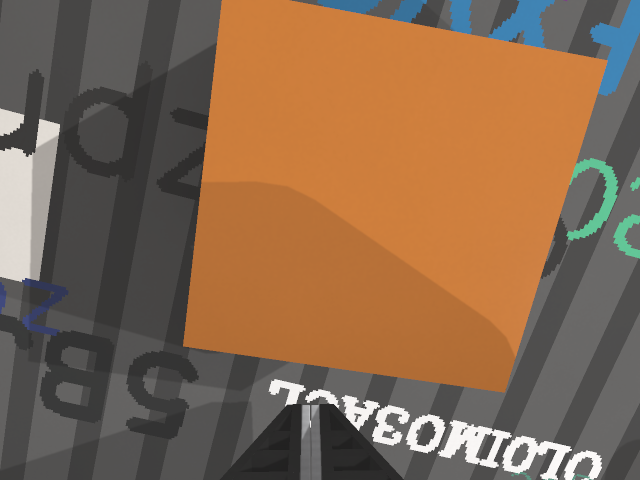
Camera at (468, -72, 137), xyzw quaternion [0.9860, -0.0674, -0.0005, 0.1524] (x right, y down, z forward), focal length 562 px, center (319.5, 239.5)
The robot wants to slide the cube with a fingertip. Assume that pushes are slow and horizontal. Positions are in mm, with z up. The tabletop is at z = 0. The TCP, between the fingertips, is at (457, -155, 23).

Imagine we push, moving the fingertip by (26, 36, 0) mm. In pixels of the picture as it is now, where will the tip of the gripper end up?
(408, 274)

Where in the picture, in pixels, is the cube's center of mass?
(363, 178)

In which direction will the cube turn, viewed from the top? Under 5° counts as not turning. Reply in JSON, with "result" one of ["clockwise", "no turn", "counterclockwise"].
{"result": "counterclockwise"}
